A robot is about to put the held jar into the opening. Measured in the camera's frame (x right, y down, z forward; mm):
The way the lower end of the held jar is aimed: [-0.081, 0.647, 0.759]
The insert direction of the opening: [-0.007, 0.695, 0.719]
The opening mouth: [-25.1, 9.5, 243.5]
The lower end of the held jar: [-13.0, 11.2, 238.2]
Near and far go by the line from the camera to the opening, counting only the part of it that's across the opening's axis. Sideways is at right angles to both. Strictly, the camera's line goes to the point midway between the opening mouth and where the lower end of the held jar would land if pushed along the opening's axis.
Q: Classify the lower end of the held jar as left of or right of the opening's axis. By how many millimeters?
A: right, 11 mm
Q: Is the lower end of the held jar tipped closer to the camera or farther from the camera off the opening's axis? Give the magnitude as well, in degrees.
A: farther, 4°
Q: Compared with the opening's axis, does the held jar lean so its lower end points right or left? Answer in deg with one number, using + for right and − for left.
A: -4
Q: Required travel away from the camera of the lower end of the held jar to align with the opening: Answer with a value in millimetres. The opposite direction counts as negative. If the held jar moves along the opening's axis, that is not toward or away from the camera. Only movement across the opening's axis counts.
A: +6
